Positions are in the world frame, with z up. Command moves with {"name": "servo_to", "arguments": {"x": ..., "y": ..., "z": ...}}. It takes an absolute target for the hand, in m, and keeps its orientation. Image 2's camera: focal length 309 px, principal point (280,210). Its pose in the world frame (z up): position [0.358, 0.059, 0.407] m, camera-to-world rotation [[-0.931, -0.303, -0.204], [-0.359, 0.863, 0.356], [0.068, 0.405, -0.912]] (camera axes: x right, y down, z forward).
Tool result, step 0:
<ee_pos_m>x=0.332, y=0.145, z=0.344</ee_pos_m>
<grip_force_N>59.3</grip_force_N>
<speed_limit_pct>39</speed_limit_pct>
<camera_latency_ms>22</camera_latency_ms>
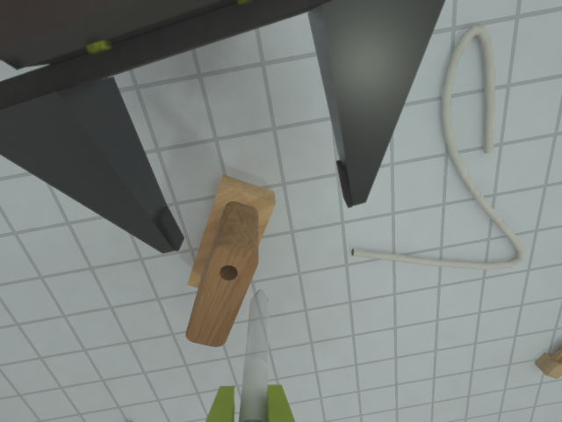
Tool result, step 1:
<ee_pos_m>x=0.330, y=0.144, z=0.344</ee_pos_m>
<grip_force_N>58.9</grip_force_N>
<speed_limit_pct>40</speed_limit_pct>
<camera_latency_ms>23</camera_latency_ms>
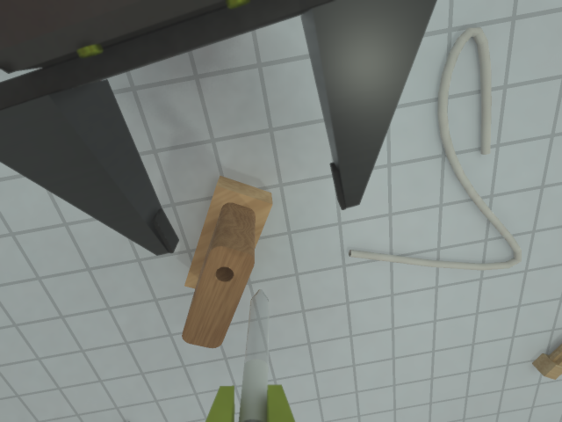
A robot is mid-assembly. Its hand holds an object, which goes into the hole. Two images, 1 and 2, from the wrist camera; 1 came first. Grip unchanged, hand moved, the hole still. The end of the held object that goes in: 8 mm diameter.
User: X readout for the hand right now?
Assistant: 0.330 m
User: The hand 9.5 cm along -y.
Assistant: {"name": "servo_to", "arguments": {"x": 0.330, "y": 0.049, "z": 0.344}}
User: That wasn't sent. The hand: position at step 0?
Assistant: x=0.332, y=0.145, z=0.344
